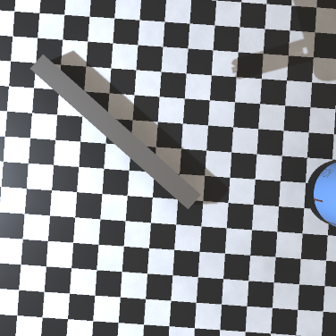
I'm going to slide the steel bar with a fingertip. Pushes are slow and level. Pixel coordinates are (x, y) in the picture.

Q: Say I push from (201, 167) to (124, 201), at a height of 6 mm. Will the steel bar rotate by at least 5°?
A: Yes
